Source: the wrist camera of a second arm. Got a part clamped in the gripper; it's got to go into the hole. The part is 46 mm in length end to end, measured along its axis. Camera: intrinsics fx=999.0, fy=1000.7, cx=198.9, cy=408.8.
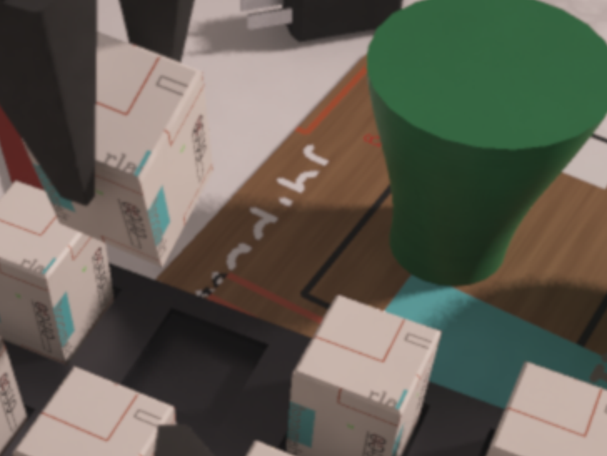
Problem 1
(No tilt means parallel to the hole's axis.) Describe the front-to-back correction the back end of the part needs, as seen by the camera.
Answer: Leaning away from the camera
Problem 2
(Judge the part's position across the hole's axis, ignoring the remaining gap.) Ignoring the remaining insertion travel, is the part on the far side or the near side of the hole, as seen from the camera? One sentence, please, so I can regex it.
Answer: It is on the far side.
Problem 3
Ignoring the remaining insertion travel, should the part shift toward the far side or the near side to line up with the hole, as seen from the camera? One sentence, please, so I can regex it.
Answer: It should shift toward the near side.
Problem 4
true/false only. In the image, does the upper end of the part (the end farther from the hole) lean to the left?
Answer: true
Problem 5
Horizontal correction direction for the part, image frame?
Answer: right
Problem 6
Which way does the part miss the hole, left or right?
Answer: left
